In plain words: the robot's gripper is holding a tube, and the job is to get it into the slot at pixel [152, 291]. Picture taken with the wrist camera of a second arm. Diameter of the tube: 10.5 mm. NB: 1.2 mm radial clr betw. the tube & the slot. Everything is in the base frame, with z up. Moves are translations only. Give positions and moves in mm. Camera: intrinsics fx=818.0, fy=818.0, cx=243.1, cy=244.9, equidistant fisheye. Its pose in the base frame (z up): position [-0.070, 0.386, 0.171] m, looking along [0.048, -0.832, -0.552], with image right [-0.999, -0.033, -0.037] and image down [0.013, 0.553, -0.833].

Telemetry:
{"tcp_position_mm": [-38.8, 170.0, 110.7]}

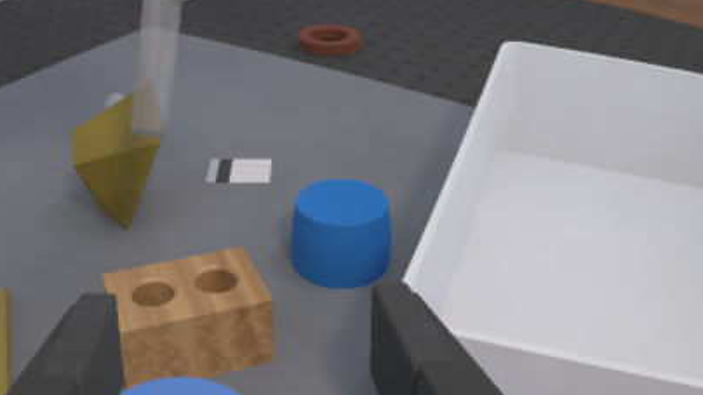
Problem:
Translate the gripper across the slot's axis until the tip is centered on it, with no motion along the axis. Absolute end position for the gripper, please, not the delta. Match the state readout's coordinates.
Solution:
[-36.5, 179.8, 110.7]
